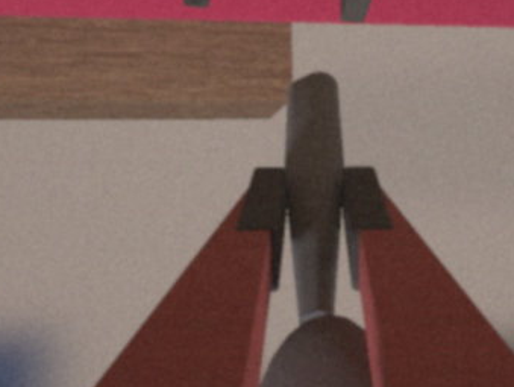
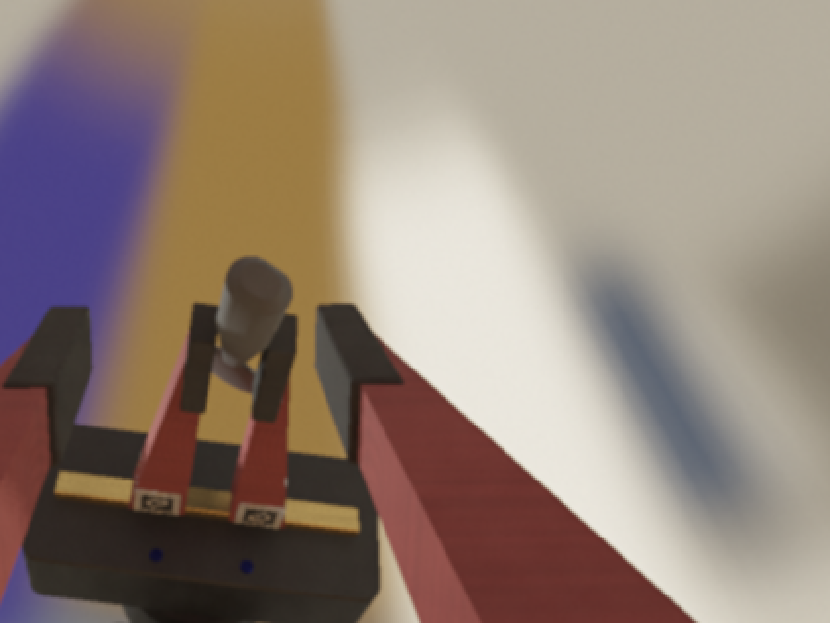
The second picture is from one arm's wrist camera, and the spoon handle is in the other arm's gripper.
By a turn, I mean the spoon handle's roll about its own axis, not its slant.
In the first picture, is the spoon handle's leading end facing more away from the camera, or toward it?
Away

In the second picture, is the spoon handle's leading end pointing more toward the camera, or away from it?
Toward

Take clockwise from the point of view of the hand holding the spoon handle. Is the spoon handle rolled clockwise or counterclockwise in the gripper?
Counterclockwise
